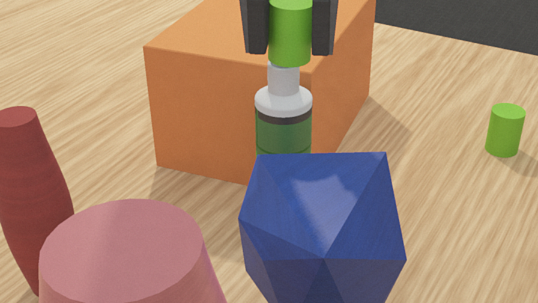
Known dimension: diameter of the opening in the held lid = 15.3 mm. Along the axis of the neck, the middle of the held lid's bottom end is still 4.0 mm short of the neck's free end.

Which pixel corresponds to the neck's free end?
(283, 62)
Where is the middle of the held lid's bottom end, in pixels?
(289, 58)
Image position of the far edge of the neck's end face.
(283, 55)
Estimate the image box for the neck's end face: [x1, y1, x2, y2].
[267, 55, 299, 69]
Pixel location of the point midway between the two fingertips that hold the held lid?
(290, 42)
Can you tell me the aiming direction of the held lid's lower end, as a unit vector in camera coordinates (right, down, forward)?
[-0.03, 0.84, 0.53]
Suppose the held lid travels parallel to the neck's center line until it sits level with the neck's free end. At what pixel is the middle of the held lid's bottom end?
(289, 66)
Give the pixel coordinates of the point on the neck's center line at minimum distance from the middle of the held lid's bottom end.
(283, 54)
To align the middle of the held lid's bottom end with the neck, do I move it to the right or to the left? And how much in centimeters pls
Left, 0.3 cm
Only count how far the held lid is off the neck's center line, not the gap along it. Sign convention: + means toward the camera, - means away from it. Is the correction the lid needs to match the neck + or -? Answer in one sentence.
The correction is -.
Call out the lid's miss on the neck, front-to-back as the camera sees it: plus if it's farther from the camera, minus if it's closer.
-4 mm
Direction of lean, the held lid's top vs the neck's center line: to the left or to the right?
Right
